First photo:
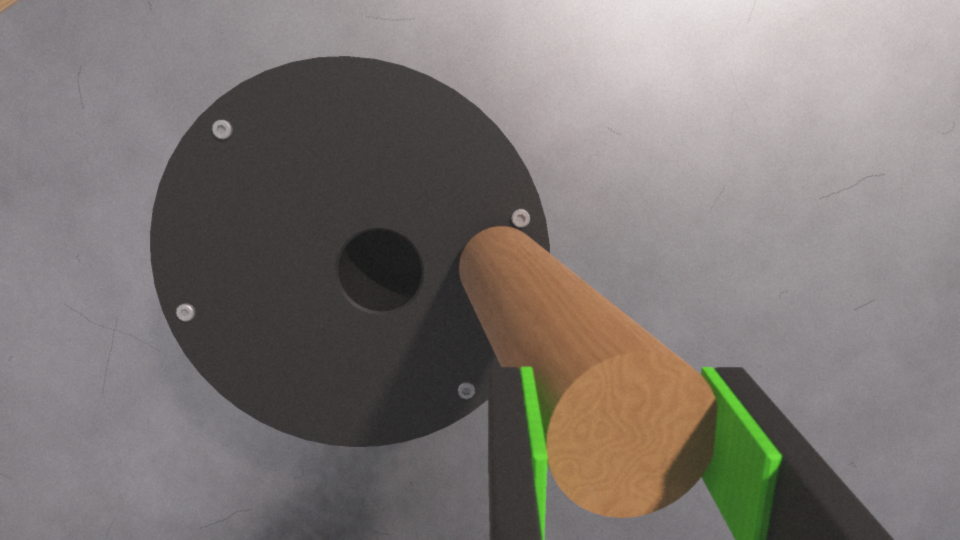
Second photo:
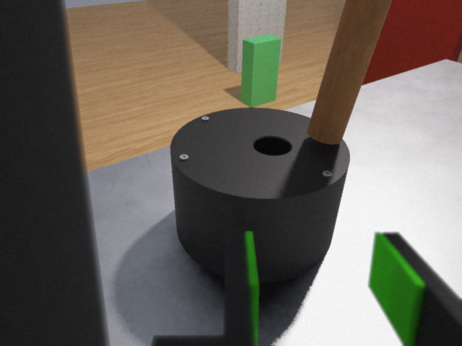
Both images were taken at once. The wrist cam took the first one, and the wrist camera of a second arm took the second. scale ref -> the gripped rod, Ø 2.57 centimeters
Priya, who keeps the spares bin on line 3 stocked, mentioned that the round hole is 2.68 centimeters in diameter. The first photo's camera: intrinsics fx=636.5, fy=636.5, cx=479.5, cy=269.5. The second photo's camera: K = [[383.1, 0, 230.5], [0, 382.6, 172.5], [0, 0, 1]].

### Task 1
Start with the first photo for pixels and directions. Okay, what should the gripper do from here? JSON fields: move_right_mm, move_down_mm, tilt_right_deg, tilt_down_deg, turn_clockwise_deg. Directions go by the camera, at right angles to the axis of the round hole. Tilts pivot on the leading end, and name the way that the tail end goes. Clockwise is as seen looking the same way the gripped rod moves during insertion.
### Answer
{"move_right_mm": -38.3, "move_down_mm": 2.7, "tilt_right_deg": -8, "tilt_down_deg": 0, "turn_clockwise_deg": 0}
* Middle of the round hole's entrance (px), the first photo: [379, 271]
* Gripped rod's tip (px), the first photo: [500, 267]
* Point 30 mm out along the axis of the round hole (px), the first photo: [362, 297]
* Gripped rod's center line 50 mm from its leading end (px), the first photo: [537, 313]
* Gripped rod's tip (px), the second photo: [324, 135]
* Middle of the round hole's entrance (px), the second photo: [272, 145]
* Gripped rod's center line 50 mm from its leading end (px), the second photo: [346, 68]
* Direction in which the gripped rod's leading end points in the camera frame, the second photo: [-0.16, 0.83, 0.54]
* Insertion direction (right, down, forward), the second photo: [-0.02, 0.83, 0.56]
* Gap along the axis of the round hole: 0.0050 m
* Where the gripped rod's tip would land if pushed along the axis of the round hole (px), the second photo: [323, 141]
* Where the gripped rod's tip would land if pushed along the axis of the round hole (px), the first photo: [499, 263]
